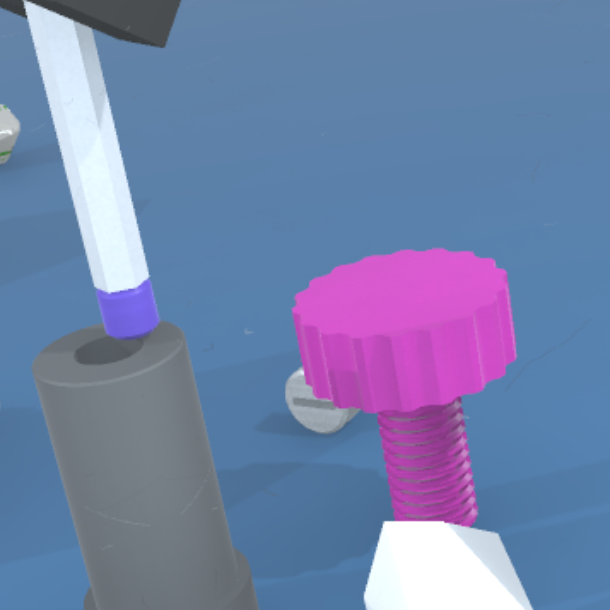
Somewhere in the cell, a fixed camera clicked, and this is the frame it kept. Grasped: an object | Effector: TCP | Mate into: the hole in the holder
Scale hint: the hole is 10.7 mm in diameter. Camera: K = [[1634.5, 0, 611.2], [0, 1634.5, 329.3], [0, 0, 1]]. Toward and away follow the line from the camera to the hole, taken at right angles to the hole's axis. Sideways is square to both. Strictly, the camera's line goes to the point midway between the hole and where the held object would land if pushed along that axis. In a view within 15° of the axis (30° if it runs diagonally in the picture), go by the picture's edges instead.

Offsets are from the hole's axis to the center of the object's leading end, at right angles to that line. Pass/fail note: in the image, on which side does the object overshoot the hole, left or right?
Right
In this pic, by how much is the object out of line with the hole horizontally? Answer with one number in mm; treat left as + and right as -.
-4.4 mm
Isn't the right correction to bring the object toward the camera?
Yes
